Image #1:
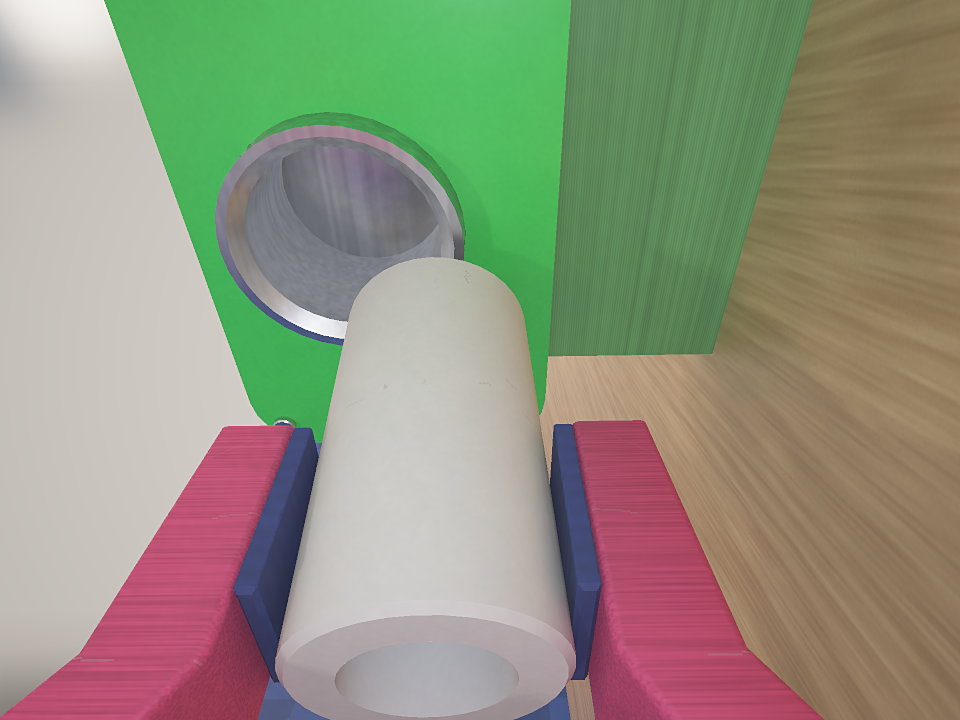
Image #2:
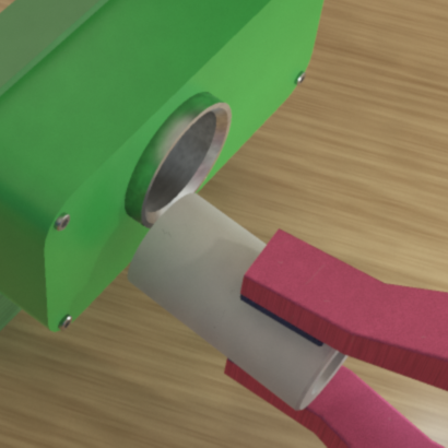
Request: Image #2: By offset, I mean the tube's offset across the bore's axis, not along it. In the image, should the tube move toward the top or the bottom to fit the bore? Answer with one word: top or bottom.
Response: top

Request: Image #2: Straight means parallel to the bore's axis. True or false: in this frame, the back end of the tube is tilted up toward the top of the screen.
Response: False

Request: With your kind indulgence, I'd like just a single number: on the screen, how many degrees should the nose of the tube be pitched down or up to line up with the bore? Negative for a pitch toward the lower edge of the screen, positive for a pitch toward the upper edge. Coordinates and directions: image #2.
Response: -2°

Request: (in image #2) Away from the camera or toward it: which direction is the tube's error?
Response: Away from the camera.
